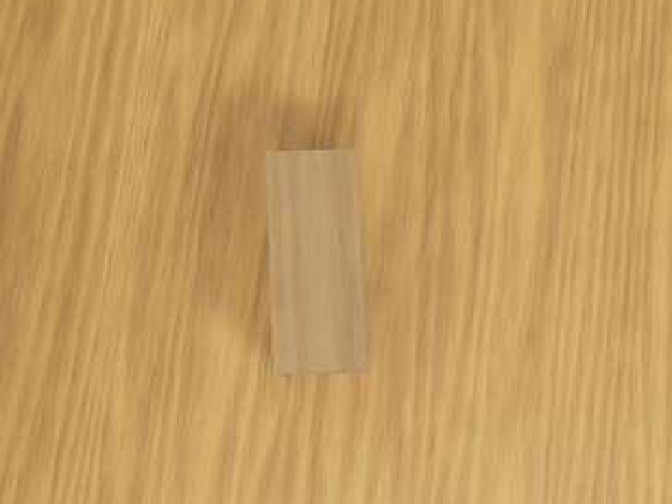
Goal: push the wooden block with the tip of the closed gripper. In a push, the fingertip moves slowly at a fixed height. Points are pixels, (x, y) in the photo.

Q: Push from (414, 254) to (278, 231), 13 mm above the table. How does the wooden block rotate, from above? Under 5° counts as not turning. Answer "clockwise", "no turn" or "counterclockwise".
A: counterclockwise
